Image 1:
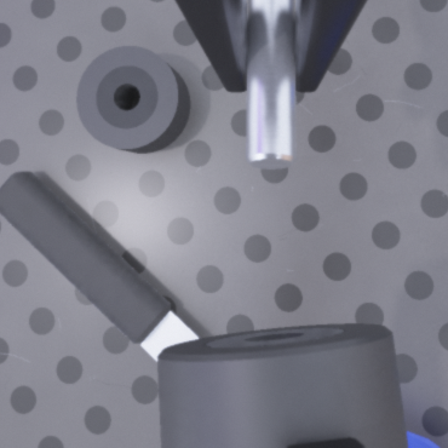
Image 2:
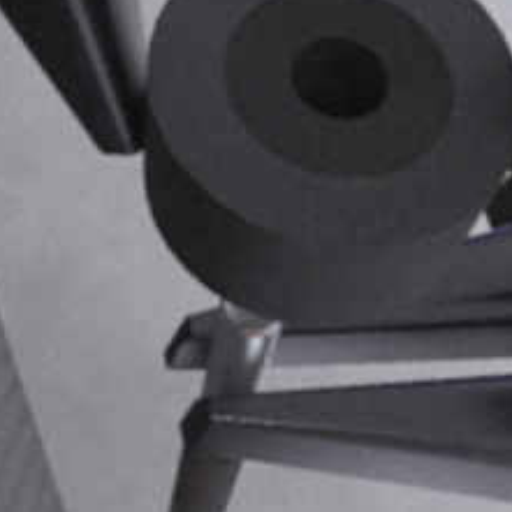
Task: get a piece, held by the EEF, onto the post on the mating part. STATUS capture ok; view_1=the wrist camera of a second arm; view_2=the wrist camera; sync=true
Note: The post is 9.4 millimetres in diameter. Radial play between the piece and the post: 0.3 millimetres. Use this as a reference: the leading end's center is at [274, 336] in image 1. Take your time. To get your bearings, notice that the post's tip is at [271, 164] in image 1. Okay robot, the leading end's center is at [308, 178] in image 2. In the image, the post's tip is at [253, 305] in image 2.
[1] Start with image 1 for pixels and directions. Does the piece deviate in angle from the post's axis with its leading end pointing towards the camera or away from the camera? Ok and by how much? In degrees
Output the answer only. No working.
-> Towards, 3°

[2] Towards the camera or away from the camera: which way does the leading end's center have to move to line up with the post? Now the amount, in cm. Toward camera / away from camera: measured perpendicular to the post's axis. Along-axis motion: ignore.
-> Away, 0.23 cm

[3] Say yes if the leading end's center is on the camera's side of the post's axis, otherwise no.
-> Yes
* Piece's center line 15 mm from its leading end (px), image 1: [283, 434]
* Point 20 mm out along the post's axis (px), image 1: [271, 274]
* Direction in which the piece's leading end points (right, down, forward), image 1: [-0.10, -0.97, 0.22]
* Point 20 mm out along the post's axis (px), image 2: [274, 226]
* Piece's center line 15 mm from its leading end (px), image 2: [331, 104]
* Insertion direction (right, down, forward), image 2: [-0.18, 0.50, 0.85]
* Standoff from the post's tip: 3.04 cm
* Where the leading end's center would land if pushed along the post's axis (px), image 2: [269, 307]
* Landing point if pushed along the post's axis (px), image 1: [274, 160]
